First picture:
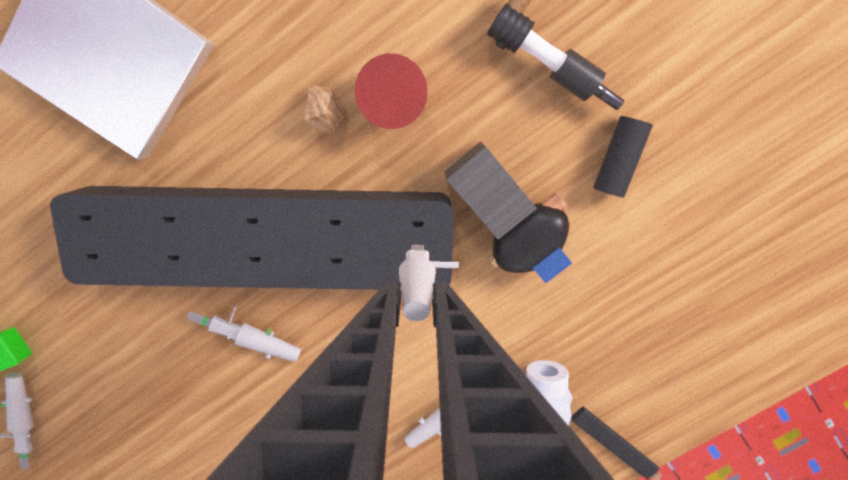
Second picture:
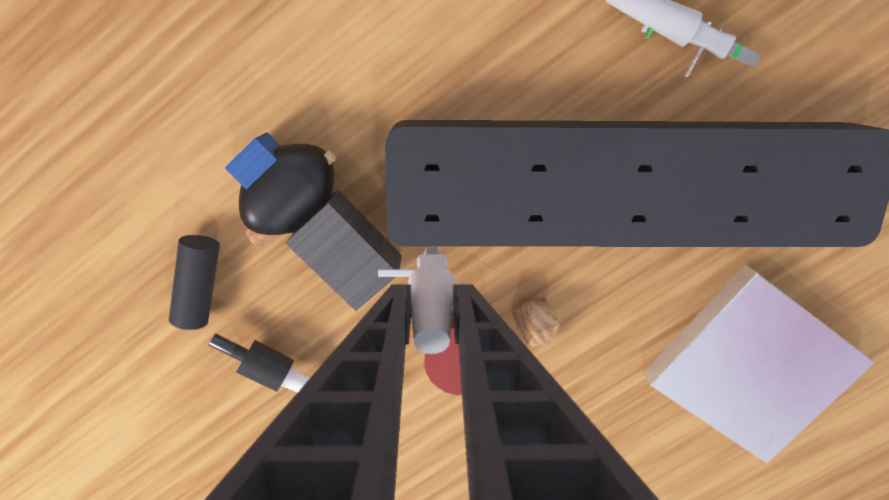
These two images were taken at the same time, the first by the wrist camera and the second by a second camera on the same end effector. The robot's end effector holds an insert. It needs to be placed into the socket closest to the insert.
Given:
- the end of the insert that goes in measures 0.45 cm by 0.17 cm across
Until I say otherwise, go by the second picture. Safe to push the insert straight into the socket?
Yes. It's lined up and straight, so guide it straight in.
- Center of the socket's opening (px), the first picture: [418, 224]
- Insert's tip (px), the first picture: [417, 246]
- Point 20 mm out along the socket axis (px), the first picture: [417, 238]
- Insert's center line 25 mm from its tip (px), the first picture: [417, 270]
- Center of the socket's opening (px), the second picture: [432, 218]
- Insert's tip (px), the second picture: [431, 247]
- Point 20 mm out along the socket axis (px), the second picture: [431, 237]
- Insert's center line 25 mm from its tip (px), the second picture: [431, 282]
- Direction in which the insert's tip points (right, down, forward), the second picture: [-0.02, -0.33, 0.94]
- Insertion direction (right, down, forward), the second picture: [-0.02, -0.33, 0.94]
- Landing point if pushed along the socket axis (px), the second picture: [432, 218]
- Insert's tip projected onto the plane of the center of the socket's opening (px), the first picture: [418, 224]
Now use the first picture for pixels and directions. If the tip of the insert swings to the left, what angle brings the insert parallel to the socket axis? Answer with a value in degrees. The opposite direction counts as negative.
0
